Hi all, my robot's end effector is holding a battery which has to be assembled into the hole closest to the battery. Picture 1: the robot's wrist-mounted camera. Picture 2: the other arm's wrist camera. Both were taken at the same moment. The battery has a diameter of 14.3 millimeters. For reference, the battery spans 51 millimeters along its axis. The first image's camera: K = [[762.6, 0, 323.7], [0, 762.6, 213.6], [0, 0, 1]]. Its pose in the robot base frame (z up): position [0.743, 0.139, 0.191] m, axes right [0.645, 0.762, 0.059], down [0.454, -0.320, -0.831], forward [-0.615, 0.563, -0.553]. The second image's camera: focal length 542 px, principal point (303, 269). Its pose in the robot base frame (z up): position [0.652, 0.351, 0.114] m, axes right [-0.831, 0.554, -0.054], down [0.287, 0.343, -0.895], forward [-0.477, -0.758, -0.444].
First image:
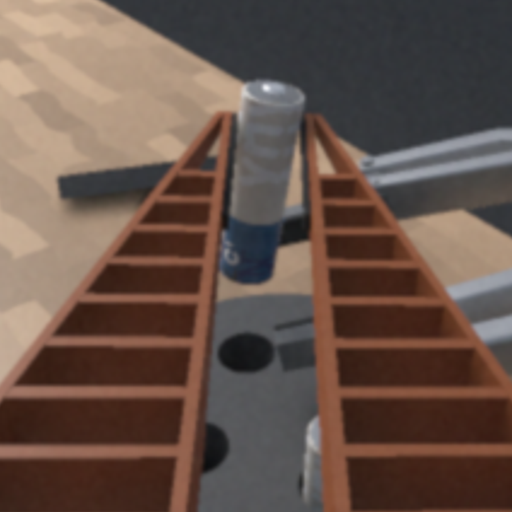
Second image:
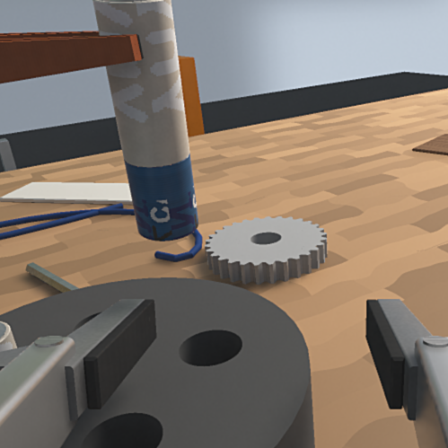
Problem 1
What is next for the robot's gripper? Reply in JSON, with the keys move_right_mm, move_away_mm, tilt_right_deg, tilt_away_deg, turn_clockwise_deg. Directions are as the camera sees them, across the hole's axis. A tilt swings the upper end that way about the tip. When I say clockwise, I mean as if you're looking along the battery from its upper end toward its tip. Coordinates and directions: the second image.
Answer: {"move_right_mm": 5.4, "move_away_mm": -1.6, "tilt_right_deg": -1, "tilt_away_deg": 8, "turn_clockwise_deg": 0}
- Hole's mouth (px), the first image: (246, 352)
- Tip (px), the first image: (246, 270)
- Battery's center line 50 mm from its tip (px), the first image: (273, 91)
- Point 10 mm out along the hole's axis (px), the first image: (246, 326)
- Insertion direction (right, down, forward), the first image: [-0.06, 0.83, 0.55]
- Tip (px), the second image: (168, 227)
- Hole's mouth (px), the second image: (210, 347)
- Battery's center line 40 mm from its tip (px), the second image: (140, 51)
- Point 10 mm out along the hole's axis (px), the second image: (205, 315)
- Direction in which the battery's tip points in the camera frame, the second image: [0.00, 0.83, 0.55]
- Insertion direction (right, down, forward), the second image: [0.05, 0.89, 0.44]
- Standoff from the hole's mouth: 3.5 cm
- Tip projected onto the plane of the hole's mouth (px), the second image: (190, 347)
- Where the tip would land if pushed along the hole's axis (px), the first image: (246, 366)
